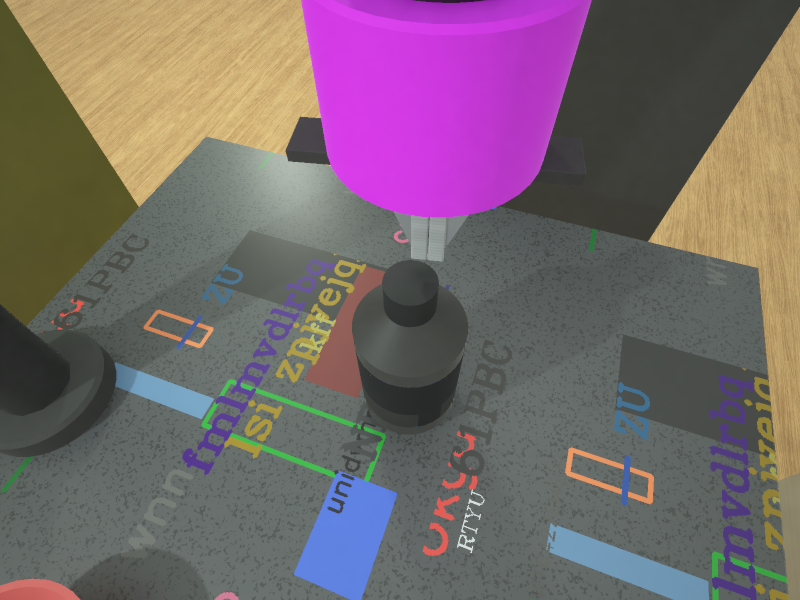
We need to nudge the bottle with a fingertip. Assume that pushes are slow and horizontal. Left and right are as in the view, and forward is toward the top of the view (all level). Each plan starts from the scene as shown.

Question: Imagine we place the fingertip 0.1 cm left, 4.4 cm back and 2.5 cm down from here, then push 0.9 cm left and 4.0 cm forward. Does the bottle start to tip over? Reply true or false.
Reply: true

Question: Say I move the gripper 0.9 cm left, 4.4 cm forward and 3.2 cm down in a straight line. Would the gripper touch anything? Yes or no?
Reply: No
